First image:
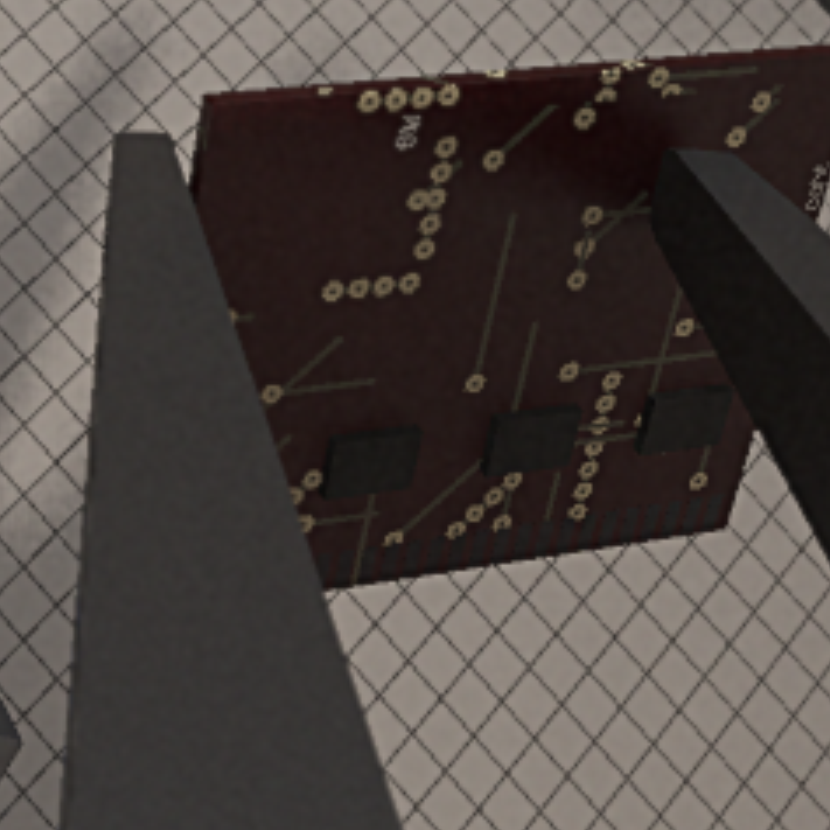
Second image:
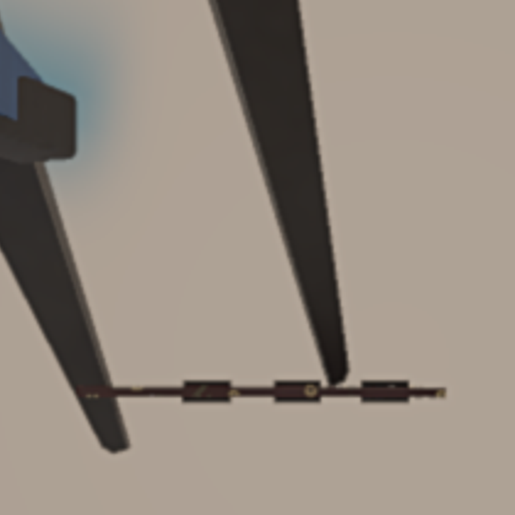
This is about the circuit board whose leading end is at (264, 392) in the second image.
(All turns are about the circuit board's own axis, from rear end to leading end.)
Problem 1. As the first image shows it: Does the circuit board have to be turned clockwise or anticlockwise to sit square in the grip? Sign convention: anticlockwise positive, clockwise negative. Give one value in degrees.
-17
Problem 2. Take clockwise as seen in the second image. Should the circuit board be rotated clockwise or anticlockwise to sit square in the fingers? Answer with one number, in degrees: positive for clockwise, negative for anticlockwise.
-17
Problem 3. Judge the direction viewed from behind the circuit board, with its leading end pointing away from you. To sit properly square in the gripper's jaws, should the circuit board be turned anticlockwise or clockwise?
Clockwise
